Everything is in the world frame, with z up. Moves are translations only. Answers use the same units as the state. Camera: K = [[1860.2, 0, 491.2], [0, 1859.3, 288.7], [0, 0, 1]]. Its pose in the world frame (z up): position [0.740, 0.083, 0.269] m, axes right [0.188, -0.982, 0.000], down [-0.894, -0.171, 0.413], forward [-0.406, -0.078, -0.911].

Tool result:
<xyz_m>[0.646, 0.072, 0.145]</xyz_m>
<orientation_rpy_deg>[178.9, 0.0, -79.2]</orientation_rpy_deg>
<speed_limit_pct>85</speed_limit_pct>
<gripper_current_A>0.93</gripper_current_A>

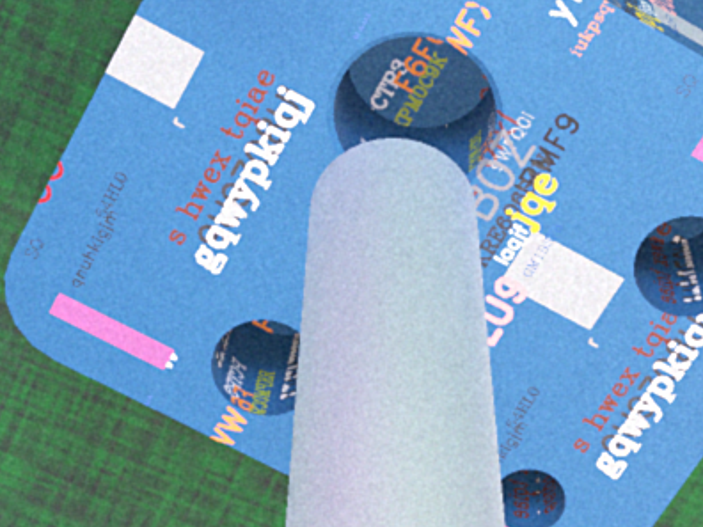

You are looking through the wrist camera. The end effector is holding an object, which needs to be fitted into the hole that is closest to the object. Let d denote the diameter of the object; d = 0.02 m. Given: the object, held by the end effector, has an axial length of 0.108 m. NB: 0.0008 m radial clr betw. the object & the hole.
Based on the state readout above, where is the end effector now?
[0.646, 0.072, 0.145]
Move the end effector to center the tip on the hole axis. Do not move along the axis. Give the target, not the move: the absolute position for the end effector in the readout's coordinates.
[0.650, 0.071, 0.145]
